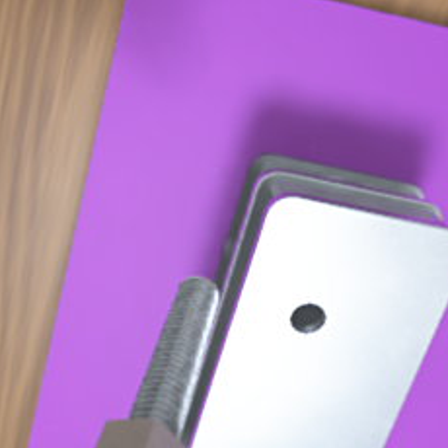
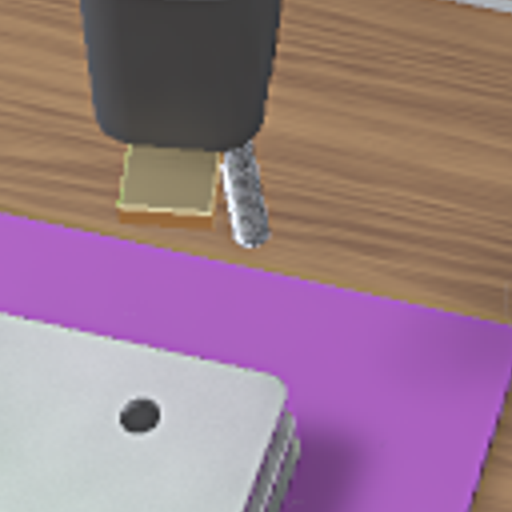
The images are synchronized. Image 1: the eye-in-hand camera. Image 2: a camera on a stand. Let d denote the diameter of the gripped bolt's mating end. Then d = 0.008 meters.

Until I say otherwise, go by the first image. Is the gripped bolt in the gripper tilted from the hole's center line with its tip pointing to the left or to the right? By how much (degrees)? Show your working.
Tip at [198, 292]
30 mm back along its center line: [158, 411]
If it were straight, that would be at [217, 408]
The difference has a component of 57.9 px to the left
At about 6.8 px/mm, that's 57.9 / 6.8 = 8.5 mm
Its rear end leans asin(8.5 / 30) = 16° that way, so its tip points to the right
So: Right, 16°

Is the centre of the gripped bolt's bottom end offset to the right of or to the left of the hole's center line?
Left

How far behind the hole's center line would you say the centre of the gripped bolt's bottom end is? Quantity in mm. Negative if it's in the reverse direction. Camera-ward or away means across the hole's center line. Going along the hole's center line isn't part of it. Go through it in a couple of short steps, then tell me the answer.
The first image: tip at [198, 292], hole at [307, 318]
The second image: tip at [252, 236], hole at [140, 416]
Let g be the gap along the axis, d the offset away from the first image's camera, and s the offset to the right in the first image
s ≈ -20.3 mm
In the first image it looks -10.9 mm out along the axis: 0.61 g + 0.79 d + 0.08 s = -10.9
In the second image it looks 35.9 mm across the axis (right is positive): -0.99 d - 0.12 s = 35.9
Solving: g = 28.6 mm, d = -33.8 mm
So: -33.8
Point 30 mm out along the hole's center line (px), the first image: [345, 408]
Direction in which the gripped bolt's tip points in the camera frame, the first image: [0.28, -0.37, 0.89]
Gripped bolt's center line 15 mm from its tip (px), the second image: [242, 185]
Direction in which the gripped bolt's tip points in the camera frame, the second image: [0.06, 0.77, 0.63]
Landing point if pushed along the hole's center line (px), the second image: [269, 303]
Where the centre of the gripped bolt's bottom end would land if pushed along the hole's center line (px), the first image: [187, 222]
